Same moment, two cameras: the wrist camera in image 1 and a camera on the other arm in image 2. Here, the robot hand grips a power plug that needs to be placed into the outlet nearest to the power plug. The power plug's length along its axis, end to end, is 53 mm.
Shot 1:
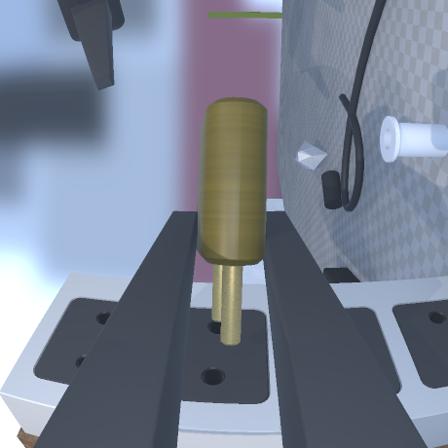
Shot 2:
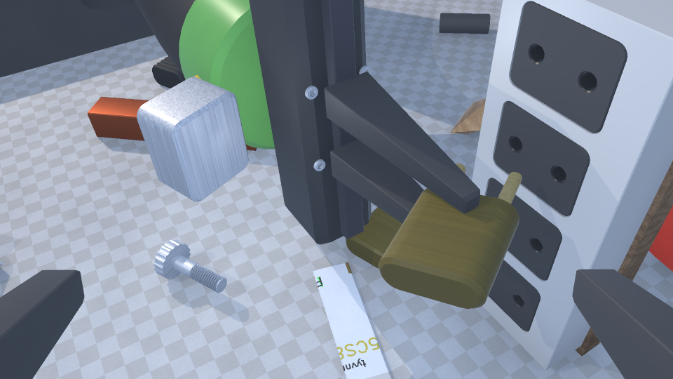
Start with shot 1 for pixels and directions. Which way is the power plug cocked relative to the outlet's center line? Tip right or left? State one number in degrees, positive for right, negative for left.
-2.7
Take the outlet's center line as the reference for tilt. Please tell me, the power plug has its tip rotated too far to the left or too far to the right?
Too far to the left.
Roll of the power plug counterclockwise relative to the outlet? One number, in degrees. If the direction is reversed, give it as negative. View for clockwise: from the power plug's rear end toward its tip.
10.4
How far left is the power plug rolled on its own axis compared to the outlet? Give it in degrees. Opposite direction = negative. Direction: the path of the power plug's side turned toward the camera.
-10.4
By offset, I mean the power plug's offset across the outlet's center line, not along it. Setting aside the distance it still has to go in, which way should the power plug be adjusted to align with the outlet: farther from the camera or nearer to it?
Farther
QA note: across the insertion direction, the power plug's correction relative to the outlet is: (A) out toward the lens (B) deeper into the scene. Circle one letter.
B
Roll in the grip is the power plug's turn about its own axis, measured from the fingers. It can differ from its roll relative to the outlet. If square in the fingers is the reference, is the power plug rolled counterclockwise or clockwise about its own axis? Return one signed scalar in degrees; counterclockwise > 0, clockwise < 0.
8.1
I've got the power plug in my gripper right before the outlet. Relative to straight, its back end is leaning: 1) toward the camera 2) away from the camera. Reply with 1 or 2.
2
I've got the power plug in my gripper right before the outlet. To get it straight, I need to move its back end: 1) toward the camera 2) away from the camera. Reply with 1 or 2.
1
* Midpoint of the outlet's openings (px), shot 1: [215, 350]
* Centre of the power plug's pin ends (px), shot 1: [224, 330]
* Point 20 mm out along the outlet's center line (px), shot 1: [213, 297]
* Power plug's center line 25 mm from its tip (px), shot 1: [227, 229]
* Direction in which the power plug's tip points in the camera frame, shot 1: [-0.03, 0.99, -0.16]
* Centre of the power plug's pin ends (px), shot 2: [487, 171]
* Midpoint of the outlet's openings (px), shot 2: [536, 158]
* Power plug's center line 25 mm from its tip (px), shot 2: [461, 220]
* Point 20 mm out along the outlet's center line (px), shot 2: [491, 181]
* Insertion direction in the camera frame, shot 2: [0.85, -0.39, 0.36]
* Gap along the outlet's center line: 15 mm
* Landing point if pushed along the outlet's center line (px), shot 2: [519, 155]
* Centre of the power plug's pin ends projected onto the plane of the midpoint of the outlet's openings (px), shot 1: [225, 368]
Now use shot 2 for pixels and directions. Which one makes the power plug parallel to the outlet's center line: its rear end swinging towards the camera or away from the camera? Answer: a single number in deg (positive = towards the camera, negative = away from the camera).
-17.7
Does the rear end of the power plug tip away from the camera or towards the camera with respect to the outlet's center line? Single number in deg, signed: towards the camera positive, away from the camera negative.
17.7
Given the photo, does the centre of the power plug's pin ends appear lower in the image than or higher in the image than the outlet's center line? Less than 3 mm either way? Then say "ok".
Higher
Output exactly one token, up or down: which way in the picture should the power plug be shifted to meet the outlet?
down
